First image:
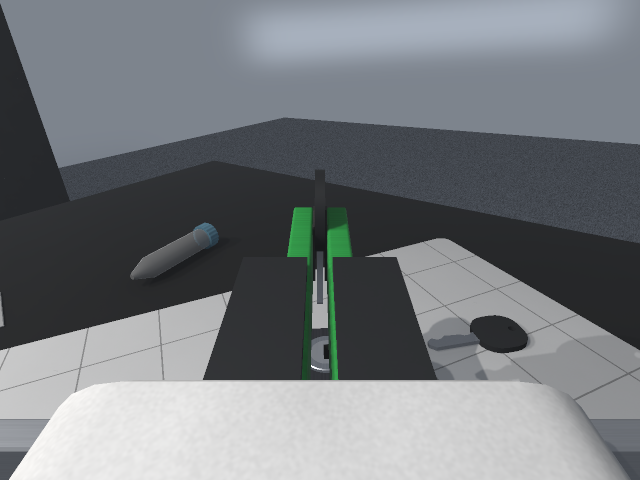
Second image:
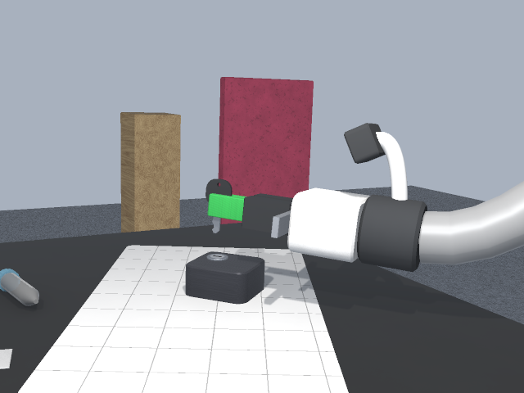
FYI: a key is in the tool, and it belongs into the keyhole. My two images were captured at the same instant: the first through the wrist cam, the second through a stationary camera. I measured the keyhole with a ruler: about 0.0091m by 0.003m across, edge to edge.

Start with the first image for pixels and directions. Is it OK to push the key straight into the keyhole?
Not yet. Swing the key's tail end 3 degrees left and 3 degrees away from the camera, pivoting on its leading end. Move the key 1.7 mm right and 2.1 mm toward the camera. Then guide it straight in.
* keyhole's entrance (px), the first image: (327, 351)
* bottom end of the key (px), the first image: (320, 301)
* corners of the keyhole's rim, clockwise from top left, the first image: (323, 344), (330, 344), (331, 358), (323, 359)
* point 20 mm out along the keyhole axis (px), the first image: (324, 312)
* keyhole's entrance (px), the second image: (217, 256)
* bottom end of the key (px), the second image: (215, 232)
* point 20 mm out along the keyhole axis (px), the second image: (217, 236)
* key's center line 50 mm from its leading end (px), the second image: (219, 182)
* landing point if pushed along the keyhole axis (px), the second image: (214, 256)
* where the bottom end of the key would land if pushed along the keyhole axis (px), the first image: (323, 348)
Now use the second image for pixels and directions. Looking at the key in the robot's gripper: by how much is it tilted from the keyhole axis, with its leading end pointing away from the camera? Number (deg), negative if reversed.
-2
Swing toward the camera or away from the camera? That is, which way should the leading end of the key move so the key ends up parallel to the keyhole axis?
away
